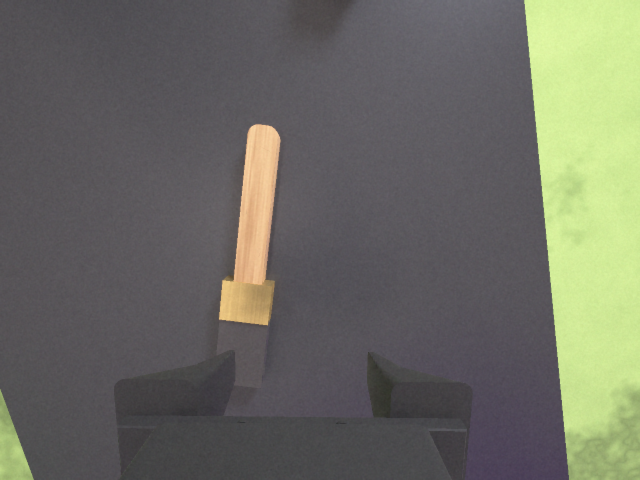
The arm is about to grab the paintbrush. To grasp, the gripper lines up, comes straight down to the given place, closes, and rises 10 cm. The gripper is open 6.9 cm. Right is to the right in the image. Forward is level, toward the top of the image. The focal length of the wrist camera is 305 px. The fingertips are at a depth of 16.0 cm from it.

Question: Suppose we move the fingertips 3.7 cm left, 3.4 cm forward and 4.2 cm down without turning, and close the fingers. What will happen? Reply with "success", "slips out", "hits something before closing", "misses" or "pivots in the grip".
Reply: success

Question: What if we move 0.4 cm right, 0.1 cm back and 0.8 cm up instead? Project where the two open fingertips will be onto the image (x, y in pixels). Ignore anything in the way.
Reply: (239, 376) and (377, 377)

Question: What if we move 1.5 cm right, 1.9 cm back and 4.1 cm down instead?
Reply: (275, 358) and (378, 359)

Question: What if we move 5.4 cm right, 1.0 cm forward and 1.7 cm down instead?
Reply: (337, 331) and (456, 333)

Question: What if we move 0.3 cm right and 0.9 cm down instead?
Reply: (244, 355) and (369, 357)

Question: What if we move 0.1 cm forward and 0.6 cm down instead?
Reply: (238, 358) and (365, 359)
